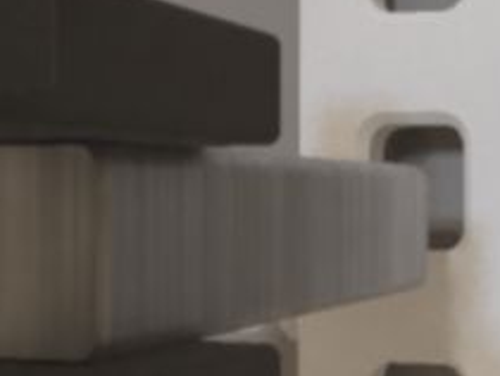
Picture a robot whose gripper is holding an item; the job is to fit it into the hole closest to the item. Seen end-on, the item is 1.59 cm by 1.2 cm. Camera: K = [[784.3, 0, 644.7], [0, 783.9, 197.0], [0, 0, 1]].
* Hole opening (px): (411, 187)
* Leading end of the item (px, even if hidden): (386, 227)
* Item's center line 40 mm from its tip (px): (122, 245)
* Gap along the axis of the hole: 7.6 mm
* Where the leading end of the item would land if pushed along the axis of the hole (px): (412, 225)
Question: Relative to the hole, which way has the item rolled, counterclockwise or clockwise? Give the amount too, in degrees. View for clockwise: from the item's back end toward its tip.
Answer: 0 degrees
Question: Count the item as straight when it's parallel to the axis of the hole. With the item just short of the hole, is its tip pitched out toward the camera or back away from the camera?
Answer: Out toward the camera
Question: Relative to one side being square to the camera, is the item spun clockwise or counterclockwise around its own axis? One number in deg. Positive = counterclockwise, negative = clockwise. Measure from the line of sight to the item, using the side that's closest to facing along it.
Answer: -4
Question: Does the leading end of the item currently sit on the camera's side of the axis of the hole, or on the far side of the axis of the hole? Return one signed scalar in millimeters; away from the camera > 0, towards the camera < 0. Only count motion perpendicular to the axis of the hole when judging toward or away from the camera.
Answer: 0.0
